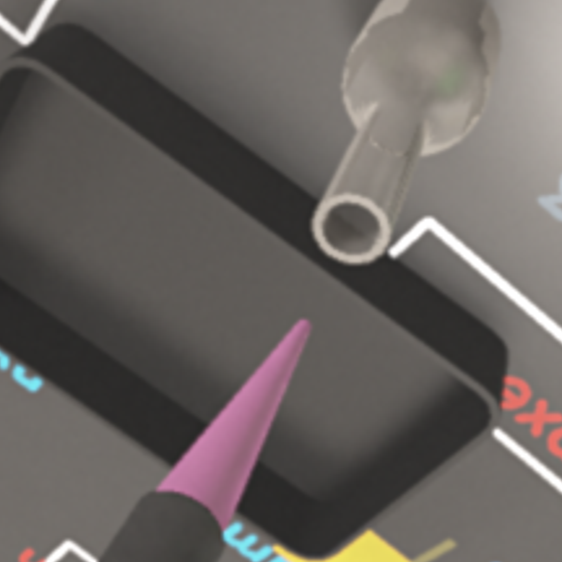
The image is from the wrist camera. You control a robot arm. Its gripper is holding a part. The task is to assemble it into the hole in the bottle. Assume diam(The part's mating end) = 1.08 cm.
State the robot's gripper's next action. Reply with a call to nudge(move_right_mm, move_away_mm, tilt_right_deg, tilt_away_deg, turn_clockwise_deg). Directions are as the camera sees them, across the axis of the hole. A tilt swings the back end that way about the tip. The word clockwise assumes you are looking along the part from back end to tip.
nudge(0.6, -0.5, 5, -2, 0)
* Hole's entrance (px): (351,229)
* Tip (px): (304,325)
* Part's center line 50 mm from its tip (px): (170,543)
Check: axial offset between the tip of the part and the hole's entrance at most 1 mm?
No
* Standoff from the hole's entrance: 32.0 mm
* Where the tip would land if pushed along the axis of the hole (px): (347,229)
